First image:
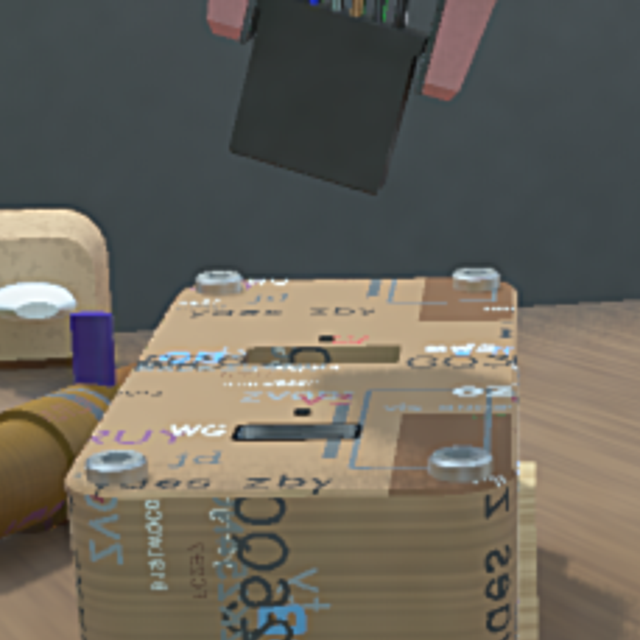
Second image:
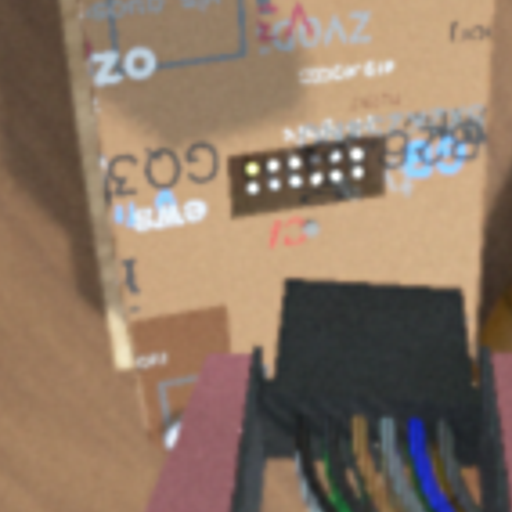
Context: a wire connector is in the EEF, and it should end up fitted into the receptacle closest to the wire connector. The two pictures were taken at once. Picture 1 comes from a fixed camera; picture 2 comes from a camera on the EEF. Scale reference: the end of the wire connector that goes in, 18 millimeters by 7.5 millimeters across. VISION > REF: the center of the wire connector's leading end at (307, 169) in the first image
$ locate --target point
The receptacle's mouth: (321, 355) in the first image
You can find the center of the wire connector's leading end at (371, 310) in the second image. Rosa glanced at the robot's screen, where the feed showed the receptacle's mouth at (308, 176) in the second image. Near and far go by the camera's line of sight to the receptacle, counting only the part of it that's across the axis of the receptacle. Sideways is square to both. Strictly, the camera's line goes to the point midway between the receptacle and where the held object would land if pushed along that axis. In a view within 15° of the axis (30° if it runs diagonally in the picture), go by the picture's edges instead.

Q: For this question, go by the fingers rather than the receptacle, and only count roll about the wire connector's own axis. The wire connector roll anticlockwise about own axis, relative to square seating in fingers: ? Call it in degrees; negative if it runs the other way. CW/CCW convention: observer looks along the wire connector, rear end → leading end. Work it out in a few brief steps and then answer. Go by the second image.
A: Across its leading end, its midline runs from (283, 306) to (458, 315)
Square in the fingers, that would run from (283, 311) to (459, 311)
So it's rolled about 4° clockwise
So: -4

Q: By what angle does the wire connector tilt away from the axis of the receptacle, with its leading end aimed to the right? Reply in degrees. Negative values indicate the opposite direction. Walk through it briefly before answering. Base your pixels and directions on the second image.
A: Leading end at (371, 310)
10 mm back along its center line: (371, 372)
If it were straight, that would be at (401, 368)
The difference has a component of 28.5 px to the left
At about 10.51 px/mm, that's 28.5 / 10.51 = 2.7 mm
Its rear end leans asin(2.7 / 10) = 16° that way, so its leading end points to the right
So: 16

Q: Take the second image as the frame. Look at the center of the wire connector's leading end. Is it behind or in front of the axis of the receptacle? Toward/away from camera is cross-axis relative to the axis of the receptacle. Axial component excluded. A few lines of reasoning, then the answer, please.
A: The second image: leading end at (371, 310), receptacle at (308, 176)
The first image: leading end at (307, 169), receptacle at (321, 355)
Let g be the gap along the axis, d the offset away from the second image's camera, and s the offset to the right in the second image
s ≈ -0.9 mm
In the second image it looks 15.1 mm out along the axis: 0.5 g + 0.87 d + 0.01 s = 15.1
In the first image it looks 21.6 mm out along the axis: 0.97 g + 0.24 d - 0.08 s = 21.6
Solving: g = 20.9 mm, d = 5.4 mm
So: Behind
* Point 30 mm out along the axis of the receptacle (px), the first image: (310, 97)
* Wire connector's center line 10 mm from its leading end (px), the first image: (328, 85)
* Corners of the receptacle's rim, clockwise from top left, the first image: (247, 347), (401, 345), (398, 363), (239, 365)
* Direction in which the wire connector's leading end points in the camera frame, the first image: [-0.27, 0.89, 0.38]
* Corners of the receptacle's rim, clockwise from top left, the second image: (226, 156), (386, 134), (385, 195), (231, 219)
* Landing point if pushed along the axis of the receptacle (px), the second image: (320, 214)
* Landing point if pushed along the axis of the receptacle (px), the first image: (315, 343)
